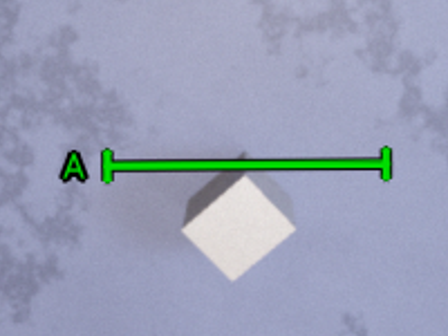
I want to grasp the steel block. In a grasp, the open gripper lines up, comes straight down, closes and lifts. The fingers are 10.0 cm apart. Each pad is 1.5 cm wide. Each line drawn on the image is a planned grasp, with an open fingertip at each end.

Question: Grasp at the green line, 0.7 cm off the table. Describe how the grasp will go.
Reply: It slips out as the fingers close.
